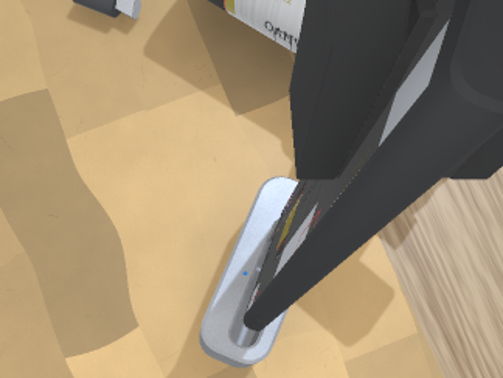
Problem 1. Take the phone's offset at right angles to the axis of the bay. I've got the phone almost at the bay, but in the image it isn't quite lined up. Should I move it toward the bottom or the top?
bottom

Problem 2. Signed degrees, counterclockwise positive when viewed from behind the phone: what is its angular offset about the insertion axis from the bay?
+3

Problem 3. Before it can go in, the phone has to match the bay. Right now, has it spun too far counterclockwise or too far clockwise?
counterclockwise

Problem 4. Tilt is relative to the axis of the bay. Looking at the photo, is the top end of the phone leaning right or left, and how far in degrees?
Right, 3°

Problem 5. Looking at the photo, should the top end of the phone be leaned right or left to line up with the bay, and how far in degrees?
Left, 3°

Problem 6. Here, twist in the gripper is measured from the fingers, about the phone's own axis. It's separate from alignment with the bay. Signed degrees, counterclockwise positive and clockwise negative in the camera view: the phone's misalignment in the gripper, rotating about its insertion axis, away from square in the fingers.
-21°

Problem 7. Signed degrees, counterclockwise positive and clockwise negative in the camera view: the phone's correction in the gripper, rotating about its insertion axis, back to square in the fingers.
21°

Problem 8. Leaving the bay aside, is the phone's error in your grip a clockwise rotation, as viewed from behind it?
Yes

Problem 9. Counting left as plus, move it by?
2 mm

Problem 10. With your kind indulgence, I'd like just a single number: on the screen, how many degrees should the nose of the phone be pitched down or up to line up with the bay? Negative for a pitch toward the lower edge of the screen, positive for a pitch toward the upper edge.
+2°

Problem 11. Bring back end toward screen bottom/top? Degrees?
Toward screen bottom, 2°

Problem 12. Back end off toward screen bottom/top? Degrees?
Toward screen top, 2°
